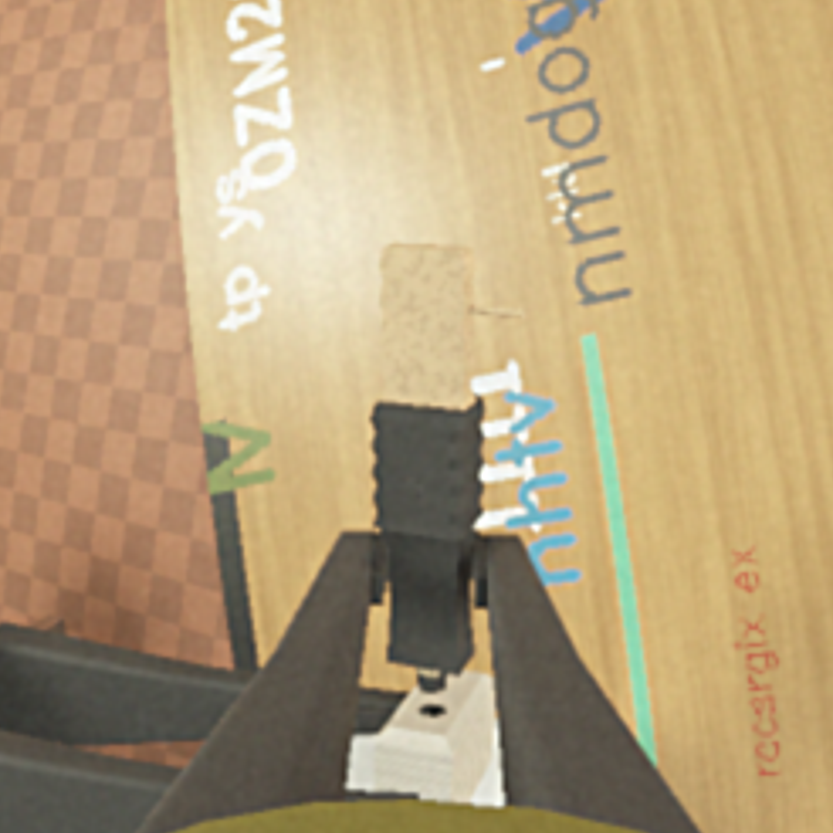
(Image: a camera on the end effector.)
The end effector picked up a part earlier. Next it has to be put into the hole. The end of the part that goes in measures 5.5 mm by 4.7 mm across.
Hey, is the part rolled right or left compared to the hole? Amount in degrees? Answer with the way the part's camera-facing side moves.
Unclear from this view: probably between 10° left and 40° right. A closer look or another angle would help.
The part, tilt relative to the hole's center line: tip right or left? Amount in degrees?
right, 2°
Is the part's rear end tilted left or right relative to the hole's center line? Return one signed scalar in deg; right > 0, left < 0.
-2
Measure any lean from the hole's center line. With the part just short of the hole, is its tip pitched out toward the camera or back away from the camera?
Back away from the camera
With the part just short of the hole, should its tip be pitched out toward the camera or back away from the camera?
Out toward the camera
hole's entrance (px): [432, 710]
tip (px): [431, 687]
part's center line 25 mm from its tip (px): [429, 555]
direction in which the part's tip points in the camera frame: [0.00, 0.92, 0.40]
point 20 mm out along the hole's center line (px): [435, 604]
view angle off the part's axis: 58°
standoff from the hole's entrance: 5.2 mm
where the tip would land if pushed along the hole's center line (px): [430, 713]
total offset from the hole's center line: 1.3 mm
